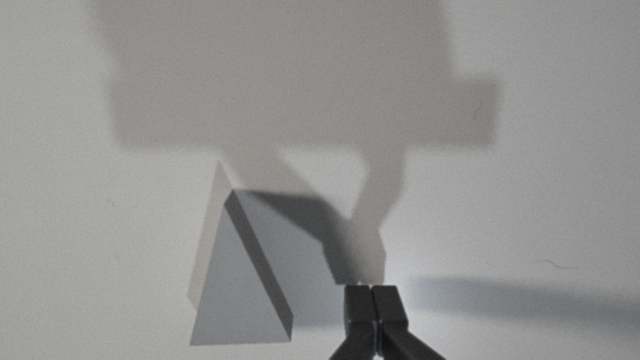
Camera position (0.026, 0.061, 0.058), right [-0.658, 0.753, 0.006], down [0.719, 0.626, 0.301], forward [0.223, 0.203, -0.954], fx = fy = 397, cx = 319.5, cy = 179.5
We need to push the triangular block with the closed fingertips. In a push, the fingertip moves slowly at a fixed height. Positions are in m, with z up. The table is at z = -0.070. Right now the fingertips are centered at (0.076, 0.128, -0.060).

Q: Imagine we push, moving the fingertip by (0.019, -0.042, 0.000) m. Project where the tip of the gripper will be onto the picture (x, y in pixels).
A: (240, 267)

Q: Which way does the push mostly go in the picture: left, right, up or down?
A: left

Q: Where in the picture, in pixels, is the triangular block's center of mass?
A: (239, 288)

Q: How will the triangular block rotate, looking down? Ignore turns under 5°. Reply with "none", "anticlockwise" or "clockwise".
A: anticlockwise

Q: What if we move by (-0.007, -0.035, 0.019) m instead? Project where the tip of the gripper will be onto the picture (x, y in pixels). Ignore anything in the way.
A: (305, 254)
